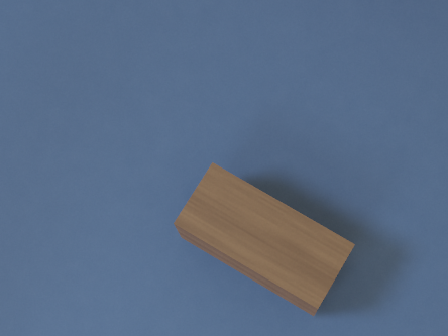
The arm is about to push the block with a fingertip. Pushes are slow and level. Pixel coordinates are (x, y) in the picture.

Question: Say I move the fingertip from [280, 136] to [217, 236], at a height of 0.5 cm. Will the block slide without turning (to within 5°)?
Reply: No
